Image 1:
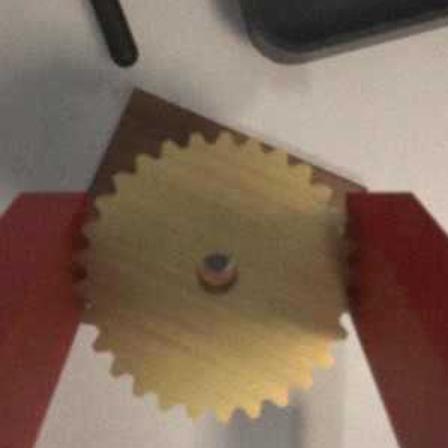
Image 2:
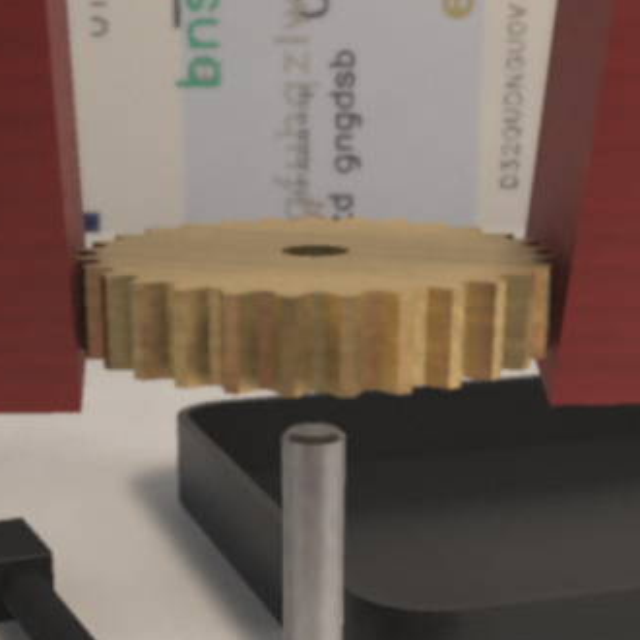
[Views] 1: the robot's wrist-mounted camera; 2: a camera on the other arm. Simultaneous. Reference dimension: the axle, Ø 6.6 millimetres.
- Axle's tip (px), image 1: (217, 258)
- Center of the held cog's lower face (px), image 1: (217, 265)
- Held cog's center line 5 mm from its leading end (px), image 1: (217, 270)
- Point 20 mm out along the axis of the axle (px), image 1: (217, 275)
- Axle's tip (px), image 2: (313, 429)
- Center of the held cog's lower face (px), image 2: (314, 338)
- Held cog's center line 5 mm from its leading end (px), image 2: (314, 289)
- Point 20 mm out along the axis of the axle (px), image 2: (315, 237)
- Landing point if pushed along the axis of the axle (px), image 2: (313, 429)
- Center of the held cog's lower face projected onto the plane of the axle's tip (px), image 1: (217, 257)
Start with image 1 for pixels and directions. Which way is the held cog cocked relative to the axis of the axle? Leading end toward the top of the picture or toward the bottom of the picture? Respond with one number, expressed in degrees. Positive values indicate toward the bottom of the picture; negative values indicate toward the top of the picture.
-1
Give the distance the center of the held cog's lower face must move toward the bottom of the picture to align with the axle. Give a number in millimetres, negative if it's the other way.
0.1
